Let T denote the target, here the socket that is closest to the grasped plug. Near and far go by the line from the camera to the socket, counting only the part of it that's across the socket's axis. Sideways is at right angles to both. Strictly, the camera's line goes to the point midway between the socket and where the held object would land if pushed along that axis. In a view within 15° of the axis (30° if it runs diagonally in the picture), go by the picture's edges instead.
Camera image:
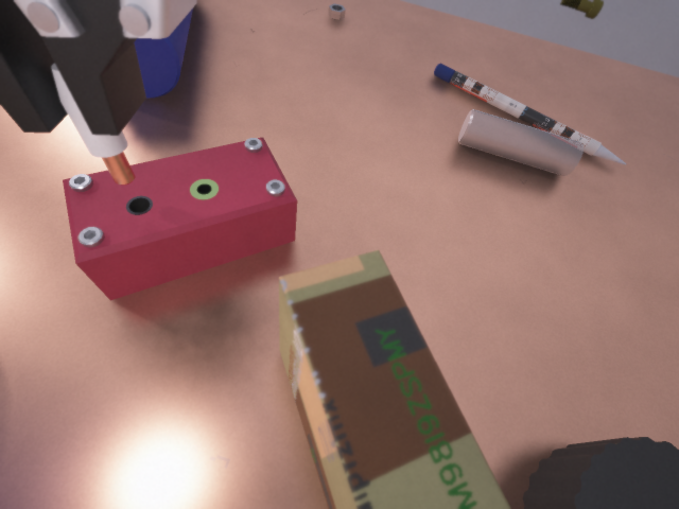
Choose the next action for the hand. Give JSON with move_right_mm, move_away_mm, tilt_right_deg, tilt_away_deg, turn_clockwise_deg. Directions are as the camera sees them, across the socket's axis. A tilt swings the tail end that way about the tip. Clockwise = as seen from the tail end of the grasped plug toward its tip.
{"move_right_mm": 0.2, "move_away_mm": -3.1, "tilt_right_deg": 0, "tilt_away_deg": -10, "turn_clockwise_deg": 0}

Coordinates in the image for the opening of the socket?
(139, 205)

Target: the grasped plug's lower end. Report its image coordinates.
(125, 180)

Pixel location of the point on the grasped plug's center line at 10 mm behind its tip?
(110, 150)

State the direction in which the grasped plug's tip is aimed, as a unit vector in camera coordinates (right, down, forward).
[-0.04, 0.65, 0.76]

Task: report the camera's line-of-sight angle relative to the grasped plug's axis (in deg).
56

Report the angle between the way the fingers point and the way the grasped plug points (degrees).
0

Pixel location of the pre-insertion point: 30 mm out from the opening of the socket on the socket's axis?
(96, 122)

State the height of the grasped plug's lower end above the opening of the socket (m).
0.0077

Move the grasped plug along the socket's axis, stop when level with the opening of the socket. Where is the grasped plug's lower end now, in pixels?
(135, 198)

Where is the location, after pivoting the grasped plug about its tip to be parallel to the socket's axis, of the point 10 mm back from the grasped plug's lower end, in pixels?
(112, 154)
